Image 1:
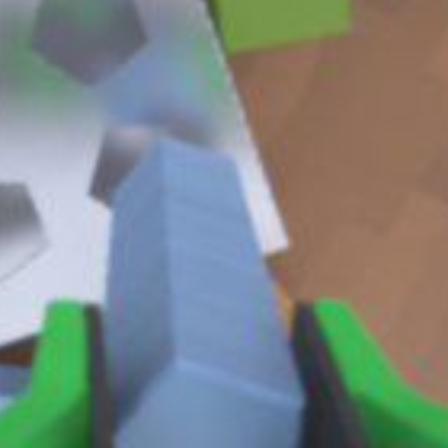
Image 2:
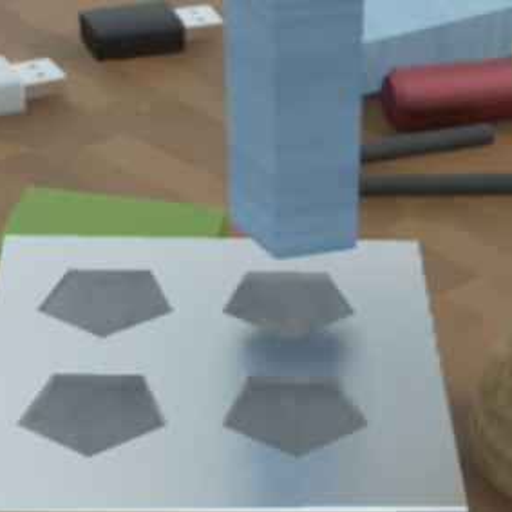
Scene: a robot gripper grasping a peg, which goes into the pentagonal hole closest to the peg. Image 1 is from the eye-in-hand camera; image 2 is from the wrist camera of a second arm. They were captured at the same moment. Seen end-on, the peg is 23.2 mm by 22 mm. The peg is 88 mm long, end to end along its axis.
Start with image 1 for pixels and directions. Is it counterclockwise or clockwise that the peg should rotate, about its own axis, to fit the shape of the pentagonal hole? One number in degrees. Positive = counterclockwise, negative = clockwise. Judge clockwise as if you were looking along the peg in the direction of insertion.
23
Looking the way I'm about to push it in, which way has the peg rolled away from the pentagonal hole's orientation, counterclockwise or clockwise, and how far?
Clockwise, 23°.
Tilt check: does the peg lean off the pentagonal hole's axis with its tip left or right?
right
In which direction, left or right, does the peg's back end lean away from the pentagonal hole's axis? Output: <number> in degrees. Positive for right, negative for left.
-2
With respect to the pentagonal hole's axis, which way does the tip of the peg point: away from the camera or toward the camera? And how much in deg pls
1° away
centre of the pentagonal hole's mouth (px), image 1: (144,174)
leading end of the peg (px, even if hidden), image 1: (178,193)
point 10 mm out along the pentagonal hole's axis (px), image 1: (146,191)
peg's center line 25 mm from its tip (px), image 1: (183,242)
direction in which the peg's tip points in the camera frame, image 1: [0.10, -0.32, 0.94]
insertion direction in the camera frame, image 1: [0.06, -0.33, 0.94]
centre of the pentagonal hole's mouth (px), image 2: (288,301)
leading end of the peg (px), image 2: (300,227)
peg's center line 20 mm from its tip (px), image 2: (300,123)
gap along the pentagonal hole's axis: 11.6 mm
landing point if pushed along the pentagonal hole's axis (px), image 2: (298,284)
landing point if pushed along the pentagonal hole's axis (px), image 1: (174,173)
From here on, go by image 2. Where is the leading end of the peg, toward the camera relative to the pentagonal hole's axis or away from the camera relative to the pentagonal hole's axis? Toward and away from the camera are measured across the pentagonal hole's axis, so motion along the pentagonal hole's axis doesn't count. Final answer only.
away
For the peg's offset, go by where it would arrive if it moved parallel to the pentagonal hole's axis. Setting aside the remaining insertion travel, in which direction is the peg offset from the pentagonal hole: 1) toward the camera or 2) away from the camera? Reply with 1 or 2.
2
